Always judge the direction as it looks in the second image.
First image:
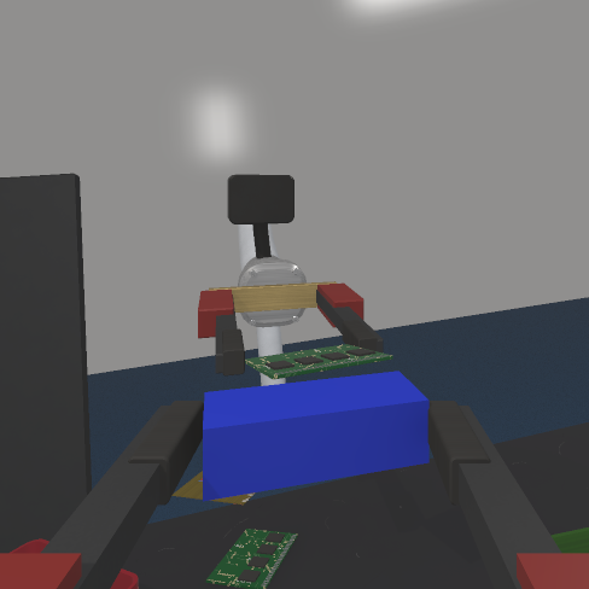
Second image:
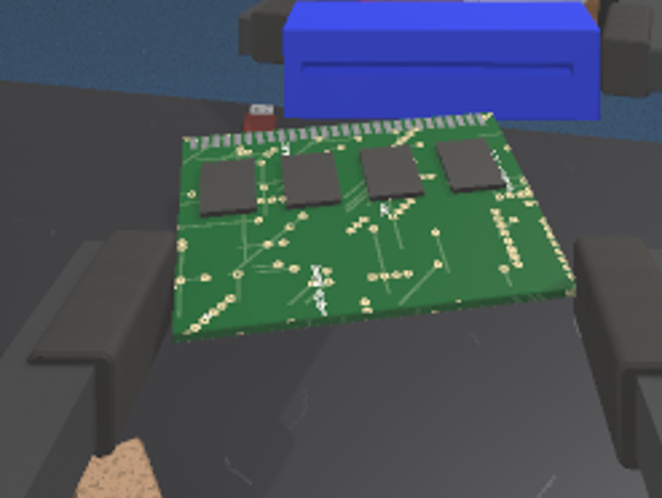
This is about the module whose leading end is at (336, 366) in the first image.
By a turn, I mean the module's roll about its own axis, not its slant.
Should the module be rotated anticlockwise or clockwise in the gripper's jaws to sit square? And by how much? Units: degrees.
1.1 degrees anticlockwise
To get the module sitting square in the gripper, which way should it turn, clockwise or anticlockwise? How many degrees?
1.1 degrees anticlockwise
